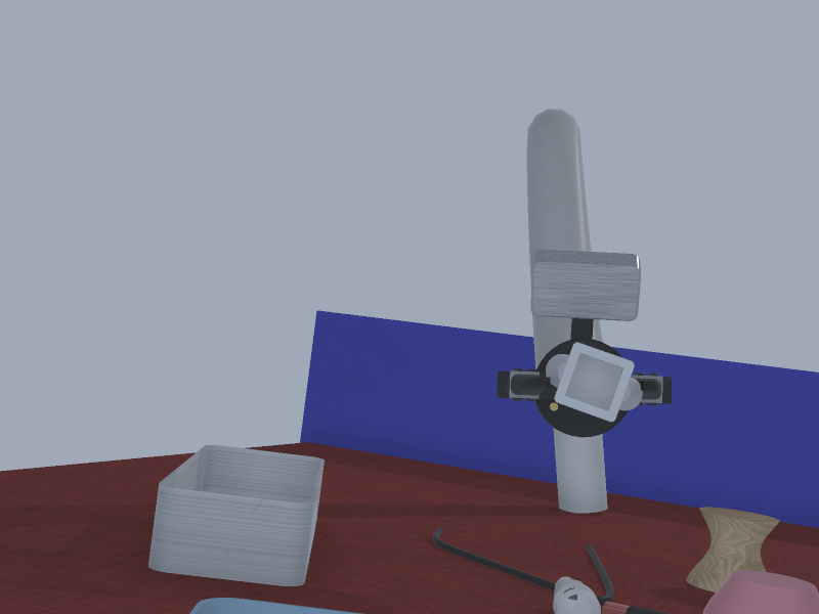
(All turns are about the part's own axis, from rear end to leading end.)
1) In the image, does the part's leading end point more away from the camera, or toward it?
toward
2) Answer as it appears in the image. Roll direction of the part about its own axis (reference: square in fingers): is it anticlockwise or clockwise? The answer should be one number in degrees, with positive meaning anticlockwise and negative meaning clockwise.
-18
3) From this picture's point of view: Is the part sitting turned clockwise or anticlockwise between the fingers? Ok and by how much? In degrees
clockwise, 18°
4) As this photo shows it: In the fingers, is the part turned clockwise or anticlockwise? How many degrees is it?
clockwise, 18°
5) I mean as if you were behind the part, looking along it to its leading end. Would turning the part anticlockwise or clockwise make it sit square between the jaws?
clockwise
